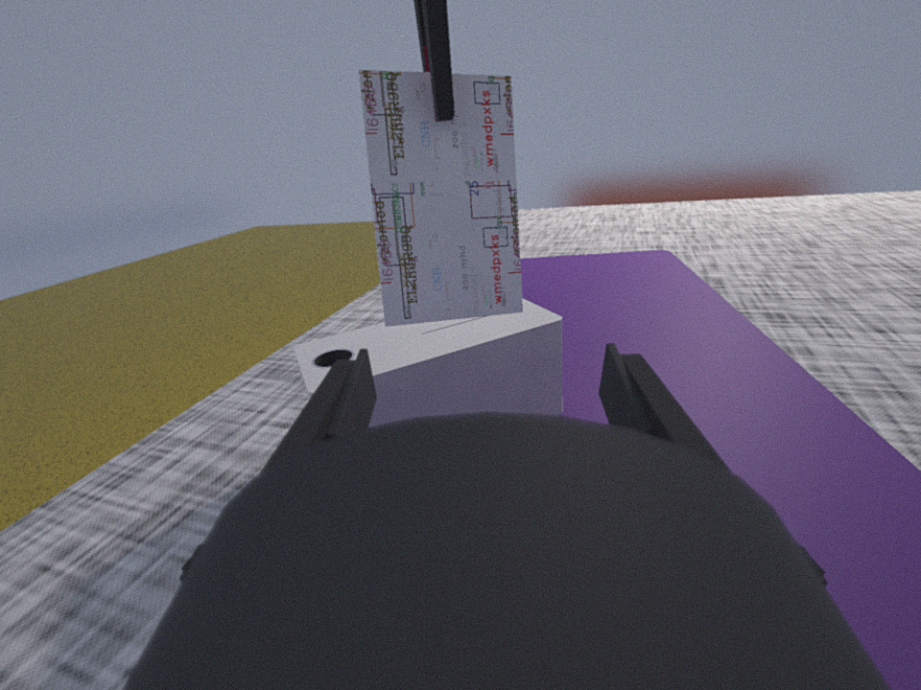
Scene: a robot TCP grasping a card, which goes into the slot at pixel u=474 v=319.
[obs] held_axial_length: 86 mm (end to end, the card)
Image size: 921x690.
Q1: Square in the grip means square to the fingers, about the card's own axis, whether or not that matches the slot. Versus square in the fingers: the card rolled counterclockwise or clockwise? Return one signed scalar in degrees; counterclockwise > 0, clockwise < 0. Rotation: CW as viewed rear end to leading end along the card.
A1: 2

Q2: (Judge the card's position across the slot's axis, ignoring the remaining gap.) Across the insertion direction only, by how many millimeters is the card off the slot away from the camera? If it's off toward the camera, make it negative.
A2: -42.0 mm

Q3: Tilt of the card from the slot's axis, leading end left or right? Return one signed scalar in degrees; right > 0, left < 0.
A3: -2

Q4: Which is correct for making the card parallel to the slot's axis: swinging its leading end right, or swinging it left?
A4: Right

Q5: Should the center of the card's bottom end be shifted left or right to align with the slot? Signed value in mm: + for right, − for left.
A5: 7.4

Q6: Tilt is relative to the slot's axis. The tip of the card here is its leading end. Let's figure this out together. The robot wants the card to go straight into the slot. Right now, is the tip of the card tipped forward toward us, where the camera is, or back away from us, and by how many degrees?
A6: Forward toward us, 15 degrees.

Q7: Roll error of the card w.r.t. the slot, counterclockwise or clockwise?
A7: Clockwise

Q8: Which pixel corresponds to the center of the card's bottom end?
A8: (456, 319)

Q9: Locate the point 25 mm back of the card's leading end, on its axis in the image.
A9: (451, 252)

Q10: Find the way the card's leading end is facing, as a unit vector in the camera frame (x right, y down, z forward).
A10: [0.07, 0.98, 0.17]

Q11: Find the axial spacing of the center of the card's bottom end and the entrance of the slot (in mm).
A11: 17.8

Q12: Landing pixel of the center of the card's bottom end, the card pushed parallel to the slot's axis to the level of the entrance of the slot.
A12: (461, 360)

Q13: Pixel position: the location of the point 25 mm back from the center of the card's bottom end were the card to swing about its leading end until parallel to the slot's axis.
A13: (449, 254)

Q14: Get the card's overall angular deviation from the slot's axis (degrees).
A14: 15
